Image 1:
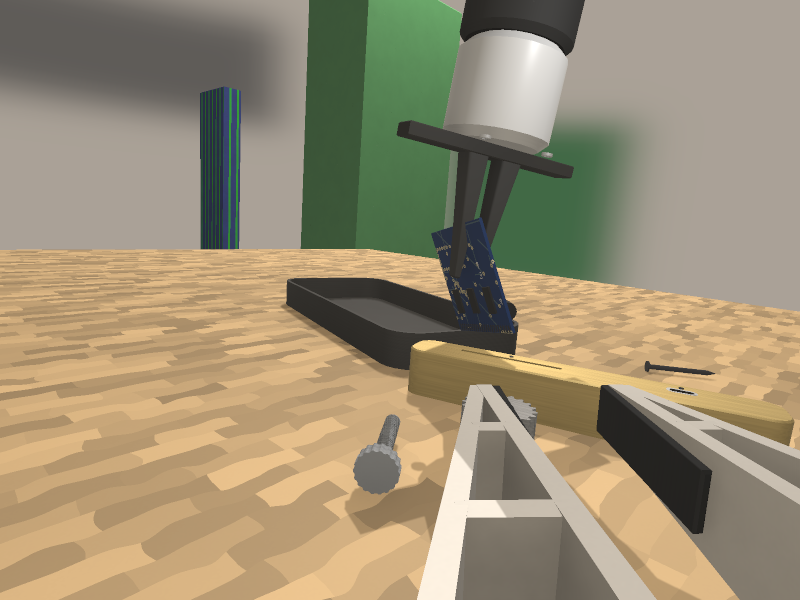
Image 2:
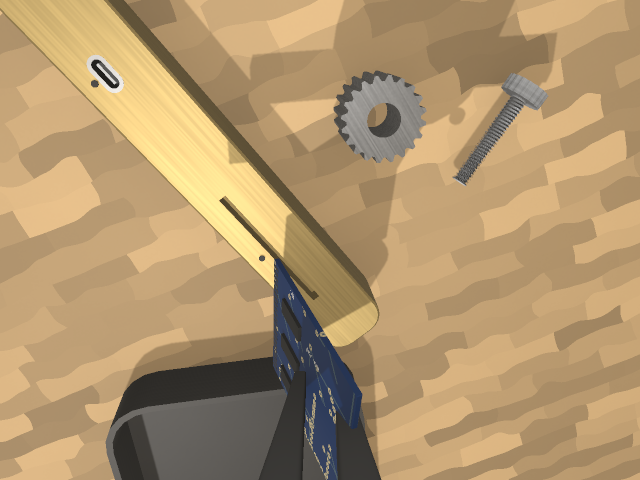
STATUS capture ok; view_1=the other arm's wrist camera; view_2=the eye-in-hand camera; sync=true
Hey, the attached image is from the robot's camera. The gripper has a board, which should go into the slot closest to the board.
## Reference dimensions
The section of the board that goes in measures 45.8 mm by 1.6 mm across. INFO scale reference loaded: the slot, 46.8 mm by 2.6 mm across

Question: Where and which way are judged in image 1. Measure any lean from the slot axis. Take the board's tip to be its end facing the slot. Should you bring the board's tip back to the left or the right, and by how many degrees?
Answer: The left, 22°
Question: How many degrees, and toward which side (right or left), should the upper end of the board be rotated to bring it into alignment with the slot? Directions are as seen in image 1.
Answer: 22° to the right
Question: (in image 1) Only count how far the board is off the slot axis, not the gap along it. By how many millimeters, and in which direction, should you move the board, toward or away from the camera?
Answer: 14.9 mm toward the camera
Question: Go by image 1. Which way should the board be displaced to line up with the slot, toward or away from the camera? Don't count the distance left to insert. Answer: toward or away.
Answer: toward
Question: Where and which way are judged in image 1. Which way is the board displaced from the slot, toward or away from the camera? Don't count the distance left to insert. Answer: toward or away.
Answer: away
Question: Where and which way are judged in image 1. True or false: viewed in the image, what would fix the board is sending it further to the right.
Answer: True
